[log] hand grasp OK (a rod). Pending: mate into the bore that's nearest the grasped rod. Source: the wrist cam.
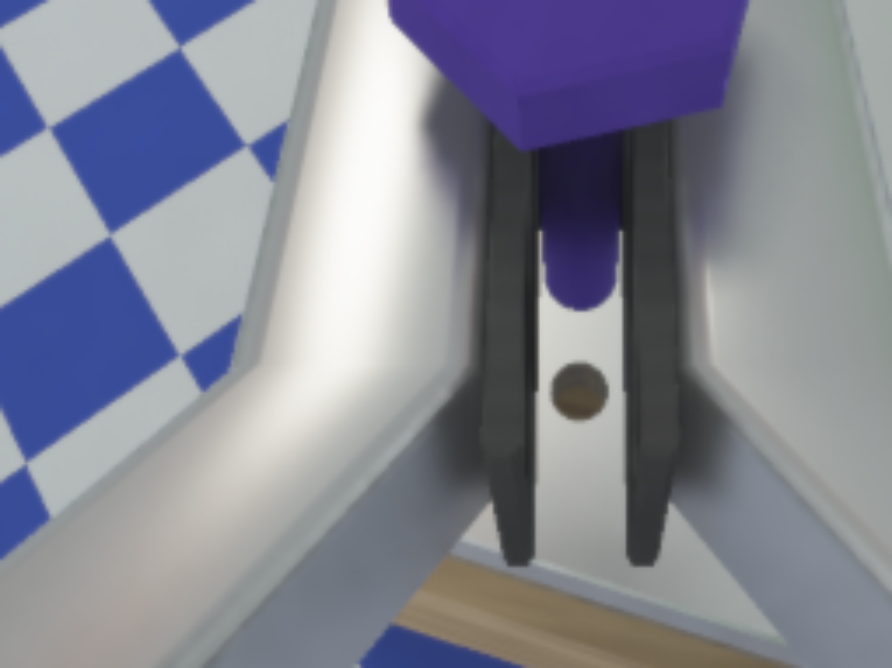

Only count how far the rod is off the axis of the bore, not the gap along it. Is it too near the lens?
Yes
